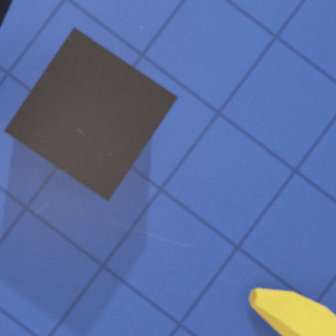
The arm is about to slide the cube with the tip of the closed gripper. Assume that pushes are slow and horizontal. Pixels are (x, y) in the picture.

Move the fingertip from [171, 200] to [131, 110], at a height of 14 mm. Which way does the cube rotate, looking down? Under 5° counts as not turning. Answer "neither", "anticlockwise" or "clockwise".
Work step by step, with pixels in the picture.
In the picture, it goes mostly up.
The center of mass is at [87, 118].
The push's line passes right of the center of mass.
Pushing up, right of the center of mass, turns it counterclockwise.
Answer: anticlockwise
